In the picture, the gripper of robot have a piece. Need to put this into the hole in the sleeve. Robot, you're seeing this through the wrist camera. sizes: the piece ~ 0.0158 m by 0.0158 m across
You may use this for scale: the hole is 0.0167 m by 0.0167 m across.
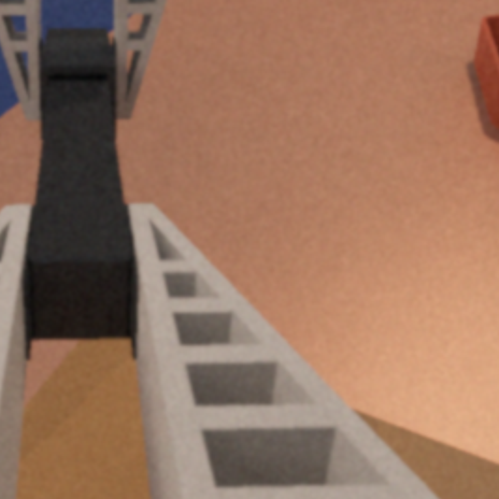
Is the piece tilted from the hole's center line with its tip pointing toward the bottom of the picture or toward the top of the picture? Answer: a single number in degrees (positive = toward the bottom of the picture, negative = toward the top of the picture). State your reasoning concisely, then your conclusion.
Tip at (78, 108)
50 mm back along its center line: (79, 189)
If it were straight, that would be at (79, 172)
The difference has a component of 17.3 px toward the bottom of the picture
At about 4.51 px/mm, that's 17.3 / 4.51 = 3.8 mm
Its tail end leans asin(3.8 / 50) = 4° that way, so its tip points toward the top of the picture
Answer: -4
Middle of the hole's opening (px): (78, 103)
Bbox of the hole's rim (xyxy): [47, 73, 107, 131]
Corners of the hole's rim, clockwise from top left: (47, 74), (107, 73), (107, 131), (49, 131)
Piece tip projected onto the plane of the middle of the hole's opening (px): (78, 103)
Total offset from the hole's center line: 0.3 mm
